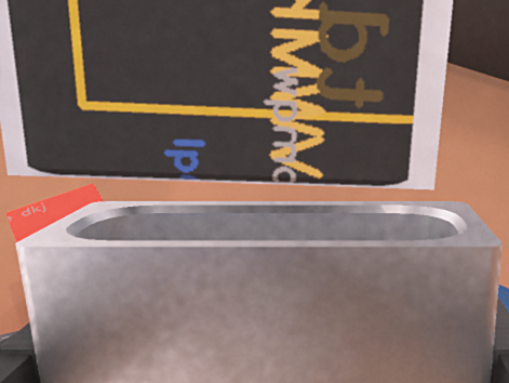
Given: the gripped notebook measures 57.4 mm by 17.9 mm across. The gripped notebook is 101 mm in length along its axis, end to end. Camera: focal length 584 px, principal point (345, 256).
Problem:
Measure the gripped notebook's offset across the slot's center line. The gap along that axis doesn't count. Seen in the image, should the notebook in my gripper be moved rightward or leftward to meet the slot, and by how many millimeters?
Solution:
Rightward, 6 mm
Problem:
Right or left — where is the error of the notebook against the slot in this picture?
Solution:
Left
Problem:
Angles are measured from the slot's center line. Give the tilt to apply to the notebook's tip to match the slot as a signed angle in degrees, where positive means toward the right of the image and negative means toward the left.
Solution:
+3°
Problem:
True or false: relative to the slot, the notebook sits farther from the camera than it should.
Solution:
False
